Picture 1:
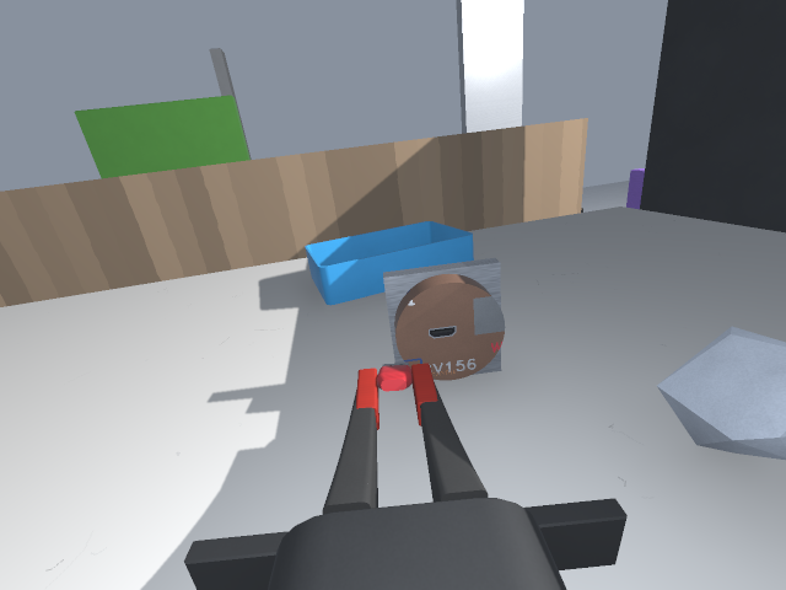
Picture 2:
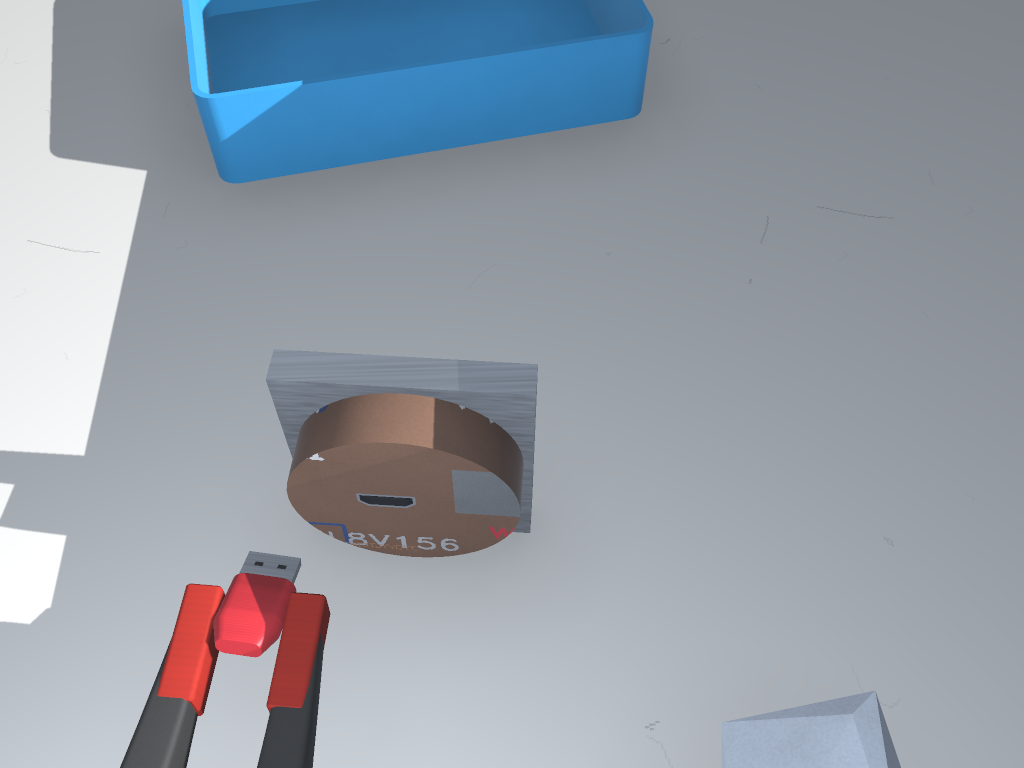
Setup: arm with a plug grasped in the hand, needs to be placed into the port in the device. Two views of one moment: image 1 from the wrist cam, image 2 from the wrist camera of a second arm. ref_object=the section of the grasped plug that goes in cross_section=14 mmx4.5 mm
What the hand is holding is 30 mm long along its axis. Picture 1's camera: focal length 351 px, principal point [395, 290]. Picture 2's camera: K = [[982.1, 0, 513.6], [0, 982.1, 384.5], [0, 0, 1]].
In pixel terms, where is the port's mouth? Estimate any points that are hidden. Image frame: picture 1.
[442, 332]
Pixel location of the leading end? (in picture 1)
[396, 367]
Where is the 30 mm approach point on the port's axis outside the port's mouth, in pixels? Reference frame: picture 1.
[453, 361]
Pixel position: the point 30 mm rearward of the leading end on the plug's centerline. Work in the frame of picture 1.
[393, 385]
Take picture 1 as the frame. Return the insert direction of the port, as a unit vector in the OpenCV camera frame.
[-0.05, -0.36, 0.93]
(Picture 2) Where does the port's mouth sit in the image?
[386, 500]
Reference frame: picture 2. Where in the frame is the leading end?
[275, 559]
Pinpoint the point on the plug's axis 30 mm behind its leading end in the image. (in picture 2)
[238, 648]
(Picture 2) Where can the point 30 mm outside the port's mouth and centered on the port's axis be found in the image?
[369, 605]
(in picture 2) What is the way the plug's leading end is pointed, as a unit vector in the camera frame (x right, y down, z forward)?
[0.11, -0.57, 0.81]
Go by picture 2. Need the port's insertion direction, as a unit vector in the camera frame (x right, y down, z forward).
[0.07, -0.81, 0.58]
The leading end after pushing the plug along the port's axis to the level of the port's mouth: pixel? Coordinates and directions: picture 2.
[287, 510]
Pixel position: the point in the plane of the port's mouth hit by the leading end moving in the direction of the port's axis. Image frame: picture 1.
[394, 352]
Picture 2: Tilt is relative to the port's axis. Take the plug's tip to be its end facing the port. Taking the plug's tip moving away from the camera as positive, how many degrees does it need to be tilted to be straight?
-18°
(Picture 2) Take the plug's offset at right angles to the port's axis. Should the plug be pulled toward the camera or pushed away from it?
pulled
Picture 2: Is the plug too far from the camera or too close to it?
Too far from the camera, by 16 mm.
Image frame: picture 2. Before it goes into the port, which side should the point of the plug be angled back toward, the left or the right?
It should be angled back toward the left.
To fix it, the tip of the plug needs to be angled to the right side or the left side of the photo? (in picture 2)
It needs to be angled to the left side.
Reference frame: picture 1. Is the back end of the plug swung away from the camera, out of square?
No
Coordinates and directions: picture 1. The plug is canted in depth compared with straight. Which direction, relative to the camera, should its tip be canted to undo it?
Toward the camera
